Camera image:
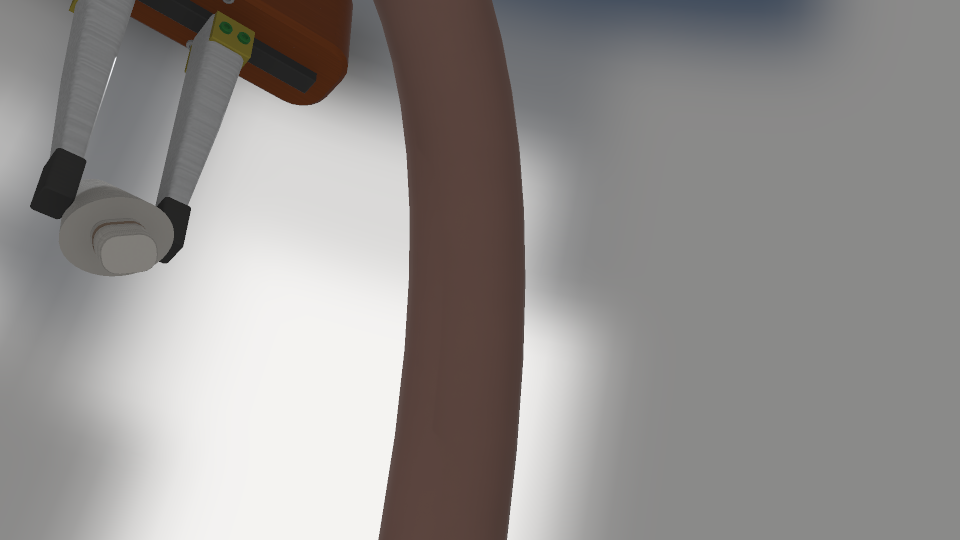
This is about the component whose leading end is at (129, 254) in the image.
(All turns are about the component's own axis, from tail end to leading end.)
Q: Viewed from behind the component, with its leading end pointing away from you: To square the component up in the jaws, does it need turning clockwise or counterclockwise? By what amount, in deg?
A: 29 deg counterclockwise
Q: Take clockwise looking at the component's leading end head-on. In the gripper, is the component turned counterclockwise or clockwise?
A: Counterclockwise
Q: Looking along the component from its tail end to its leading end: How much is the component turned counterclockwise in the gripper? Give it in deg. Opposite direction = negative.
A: -29
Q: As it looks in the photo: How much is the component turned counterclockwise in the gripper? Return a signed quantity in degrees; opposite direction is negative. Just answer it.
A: +29
